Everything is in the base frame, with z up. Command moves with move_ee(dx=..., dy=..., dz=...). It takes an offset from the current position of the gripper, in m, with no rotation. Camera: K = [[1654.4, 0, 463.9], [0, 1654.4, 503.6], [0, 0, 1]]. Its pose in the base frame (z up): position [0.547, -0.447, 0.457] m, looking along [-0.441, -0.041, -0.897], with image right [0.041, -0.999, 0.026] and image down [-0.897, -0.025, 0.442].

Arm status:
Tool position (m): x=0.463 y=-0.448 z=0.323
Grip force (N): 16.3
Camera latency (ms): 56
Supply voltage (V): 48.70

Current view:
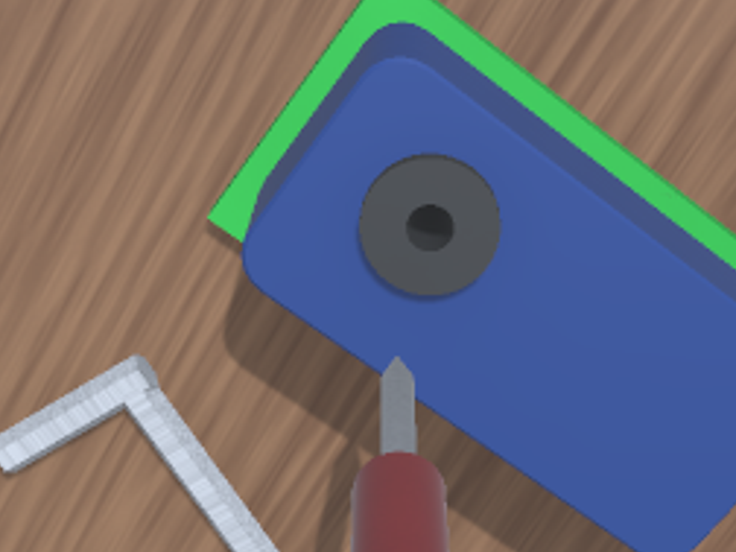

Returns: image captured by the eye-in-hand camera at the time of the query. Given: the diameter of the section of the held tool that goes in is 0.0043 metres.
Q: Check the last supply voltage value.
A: 48.70 V
